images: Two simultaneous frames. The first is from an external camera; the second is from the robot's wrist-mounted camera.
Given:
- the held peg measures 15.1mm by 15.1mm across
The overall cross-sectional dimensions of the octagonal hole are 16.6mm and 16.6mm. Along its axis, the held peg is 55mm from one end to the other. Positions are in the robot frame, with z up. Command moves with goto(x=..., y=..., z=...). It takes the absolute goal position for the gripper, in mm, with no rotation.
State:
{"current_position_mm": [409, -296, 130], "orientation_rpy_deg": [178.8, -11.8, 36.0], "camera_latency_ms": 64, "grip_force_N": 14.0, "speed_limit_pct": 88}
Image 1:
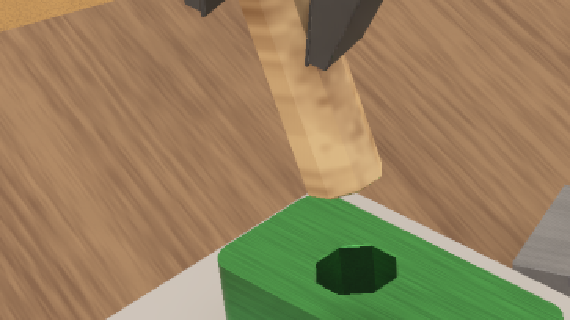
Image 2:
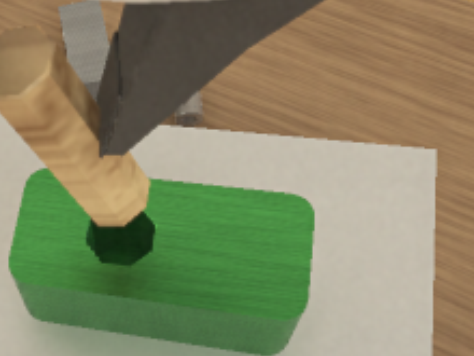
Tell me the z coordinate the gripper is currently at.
130
